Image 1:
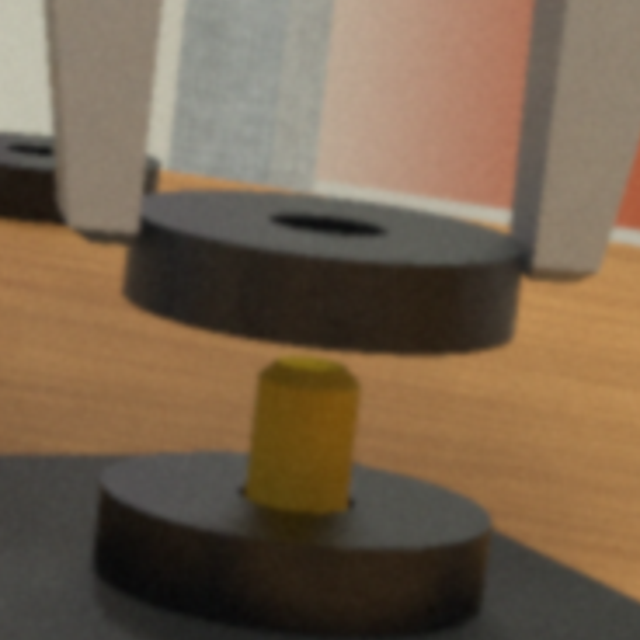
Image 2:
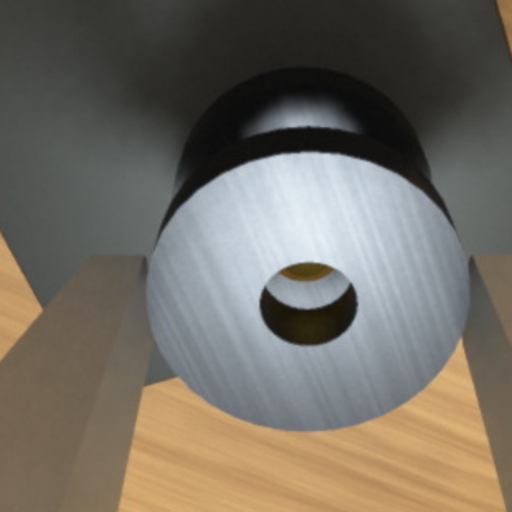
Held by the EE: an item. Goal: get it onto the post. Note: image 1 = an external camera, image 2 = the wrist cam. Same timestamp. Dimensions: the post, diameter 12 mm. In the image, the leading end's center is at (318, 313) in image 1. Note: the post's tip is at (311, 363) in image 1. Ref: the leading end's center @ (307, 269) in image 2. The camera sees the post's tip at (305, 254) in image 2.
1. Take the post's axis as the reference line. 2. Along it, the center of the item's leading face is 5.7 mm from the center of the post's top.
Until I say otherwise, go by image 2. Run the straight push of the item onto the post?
Yes. It's lined up and straight, so guide it straight on.
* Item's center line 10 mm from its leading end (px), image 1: (327, 228)
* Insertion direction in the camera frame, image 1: [-0.11, 0.99, 0.13]
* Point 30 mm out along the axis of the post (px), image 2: (308, 366)
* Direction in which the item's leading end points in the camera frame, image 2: [-0.01, -0.46, 0.89]
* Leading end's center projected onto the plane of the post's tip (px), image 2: (306, 251)
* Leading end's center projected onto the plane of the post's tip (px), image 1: (312, 362)
